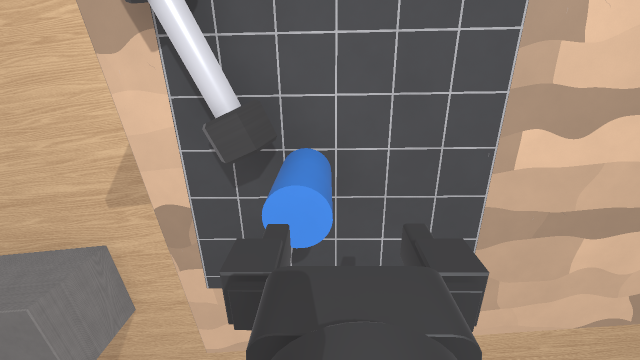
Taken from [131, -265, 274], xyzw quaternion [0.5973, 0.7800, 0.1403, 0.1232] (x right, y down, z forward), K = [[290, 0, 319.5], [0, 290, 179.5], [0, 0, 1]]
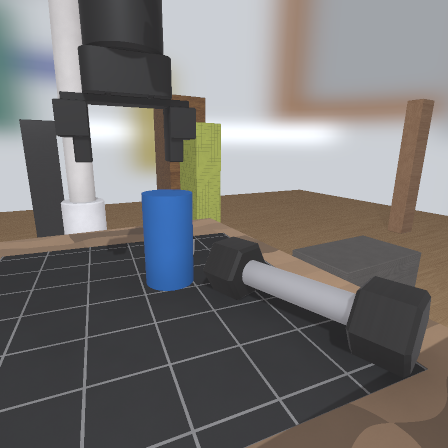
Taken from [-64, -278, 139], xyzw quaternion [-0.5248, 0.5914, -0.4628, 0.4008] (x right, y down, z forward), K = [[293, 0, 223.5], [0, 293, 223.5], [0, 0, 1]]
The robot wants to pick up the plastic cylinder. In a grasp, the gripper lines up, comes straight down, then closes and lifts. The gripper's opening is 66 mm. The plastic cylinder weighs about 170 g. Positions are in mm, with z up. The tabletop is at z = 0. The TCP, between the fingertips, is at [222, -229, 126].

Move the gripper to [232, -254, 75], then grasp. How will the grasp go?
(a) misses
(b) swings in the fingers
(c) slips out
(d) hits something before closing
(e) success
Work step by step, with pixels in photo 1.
Open fingertips: [264, 206] and [349, 205]
Their height above the table: 75 mm
Way in: clear.
The fingers overlap it by 20 mm from their tips.
Width at the pads: 50 mm
Once gripped, the pads press on it head-on.
Weight: about 170 g
Center of mass: [302, 191], 1 mm horizontally from the middle of where it's gripped
The pads can hold that.
Answer: e
